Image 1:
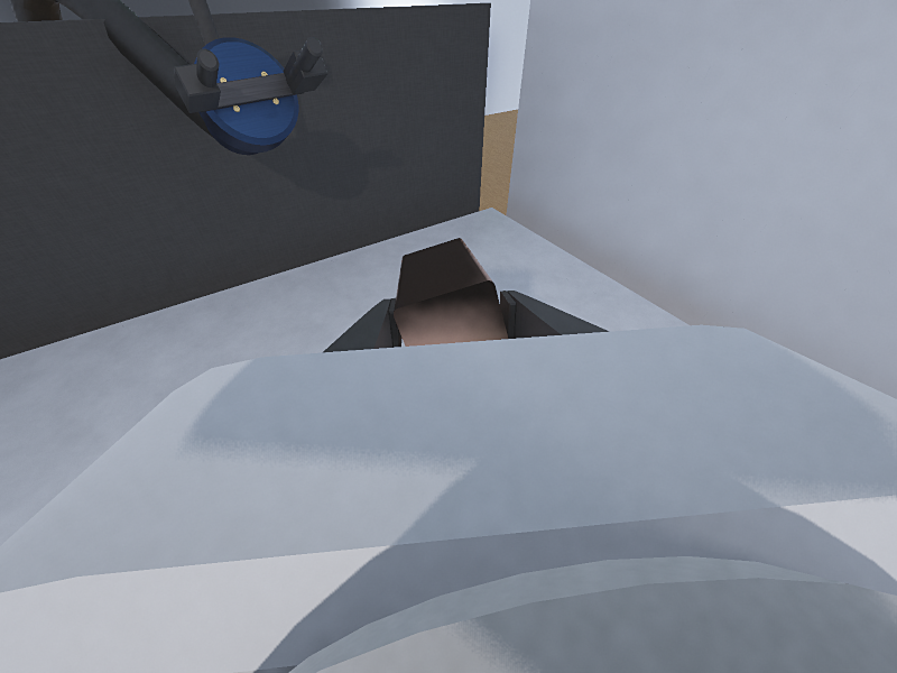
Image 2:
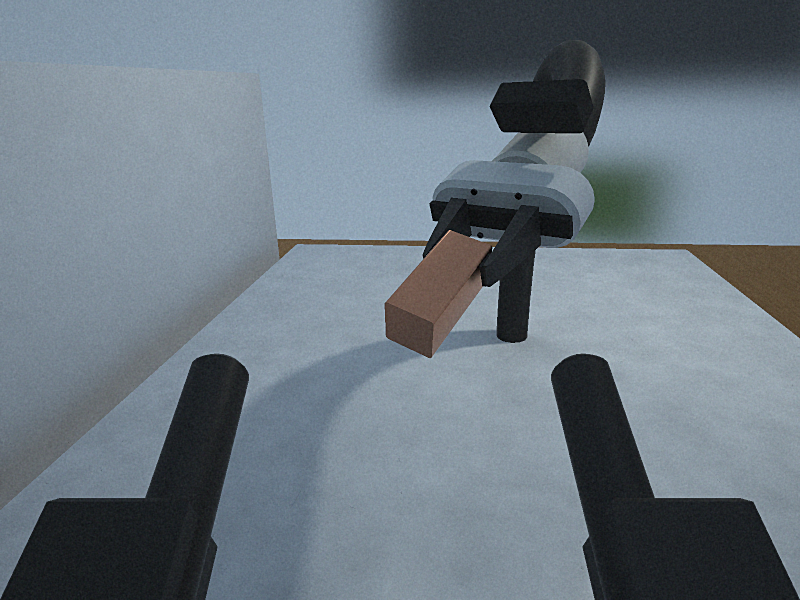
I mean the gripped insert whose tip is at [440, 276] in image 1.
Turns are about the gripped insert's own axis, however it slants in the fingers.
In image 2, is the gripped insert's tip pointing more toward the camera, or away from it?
toward
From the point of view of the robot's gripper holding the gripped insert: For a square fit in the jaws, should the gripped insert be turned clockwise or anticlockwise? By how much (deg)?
clockwise, 14°
